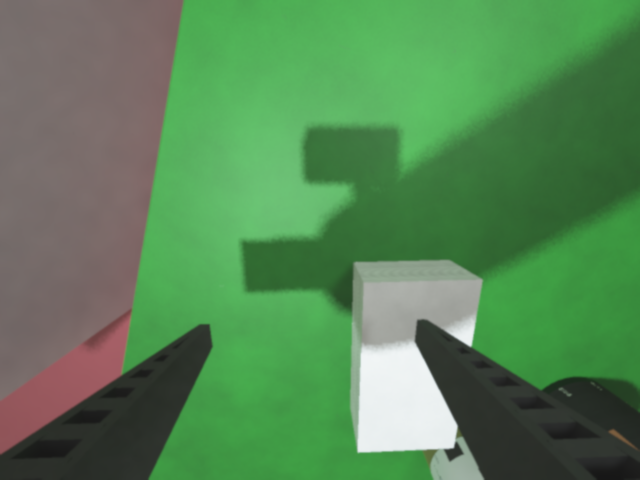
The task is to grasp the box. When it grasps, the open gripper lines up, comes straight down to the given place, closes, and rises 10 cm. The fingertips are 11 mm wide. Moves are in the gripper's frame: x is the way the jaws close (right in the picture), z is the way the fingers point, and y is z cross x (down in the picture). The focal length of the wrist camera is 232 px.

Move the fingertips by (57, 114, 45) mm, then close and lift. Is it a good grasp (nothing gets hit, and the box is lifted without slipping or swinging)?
Yes
